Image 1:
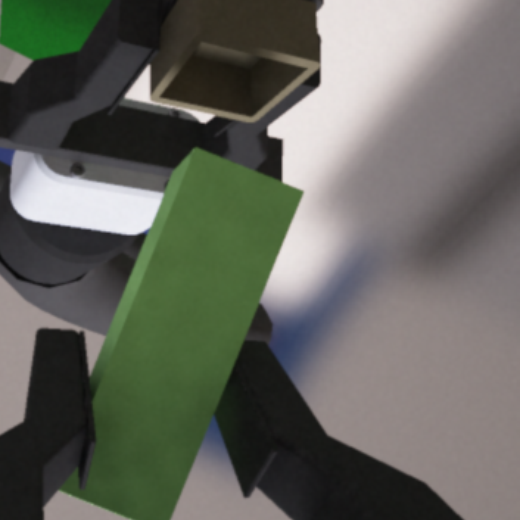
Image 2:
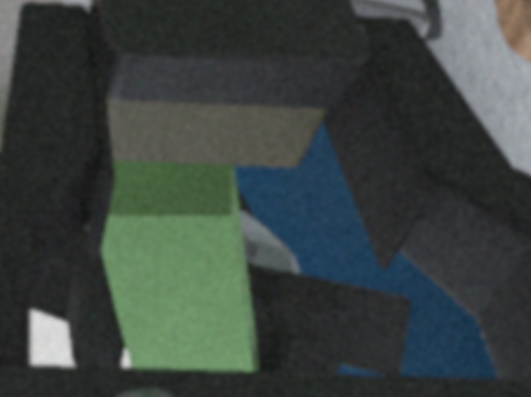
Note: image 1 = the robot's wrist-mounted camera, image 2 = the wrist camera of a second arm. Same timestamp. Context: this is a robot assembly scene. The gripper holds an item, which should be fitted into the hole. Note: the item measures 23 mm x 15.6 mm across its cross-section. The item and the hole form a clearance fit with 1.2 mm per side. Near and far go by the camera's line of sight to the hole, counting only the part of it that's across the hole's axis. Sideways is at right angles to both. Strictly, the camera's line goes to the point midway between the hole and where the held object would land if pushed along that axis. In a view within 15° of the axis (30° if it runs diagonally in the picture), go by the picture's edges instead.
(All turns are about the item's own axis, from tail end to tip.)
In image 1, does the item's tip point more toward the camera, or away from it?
away
